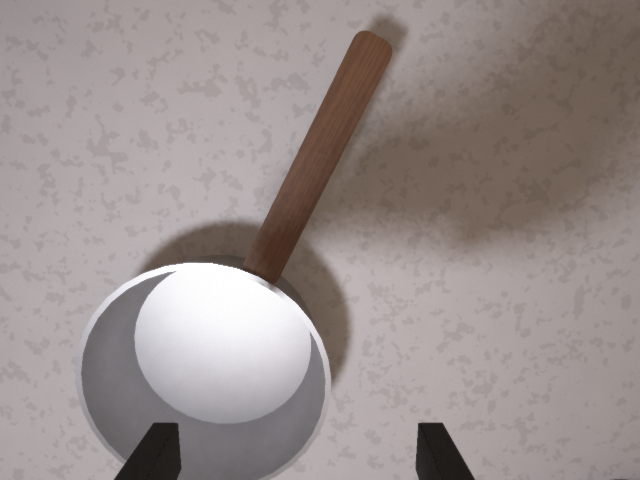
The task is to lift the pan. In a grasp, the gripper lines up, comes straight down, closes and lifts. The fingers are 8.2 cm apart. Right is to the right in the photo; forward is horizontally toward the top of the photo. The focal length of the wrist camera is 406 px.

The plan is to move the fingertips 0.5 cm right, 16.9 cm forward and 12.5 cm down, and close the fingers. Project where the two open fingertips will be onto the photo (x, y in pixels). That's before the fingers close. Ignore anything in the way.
(240, 24) and (386, 26)

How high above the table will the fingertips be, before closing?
3.0 cm

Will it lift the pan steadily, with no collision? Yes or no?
No
